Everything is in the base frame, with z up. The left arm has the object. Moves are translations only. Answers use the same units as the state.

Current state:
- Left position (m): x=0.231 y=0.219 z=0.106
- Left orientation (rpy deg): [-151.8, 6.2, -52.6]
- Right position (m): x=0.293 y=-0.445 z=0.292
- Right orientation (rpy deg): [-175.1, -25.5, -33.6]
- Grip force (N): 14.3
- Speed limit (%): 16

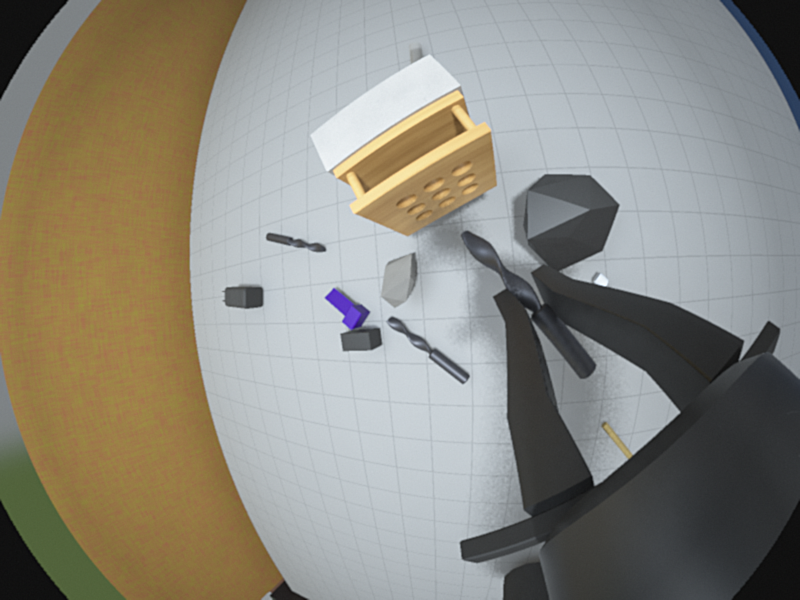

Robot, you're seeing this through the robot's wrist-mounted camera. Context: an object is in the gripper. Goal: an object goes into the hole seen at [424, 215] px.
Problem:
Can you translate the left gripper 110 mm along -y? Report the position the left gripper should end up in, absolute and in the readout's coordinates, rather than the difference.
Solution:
x=0.231 y=0.109 z=0.106
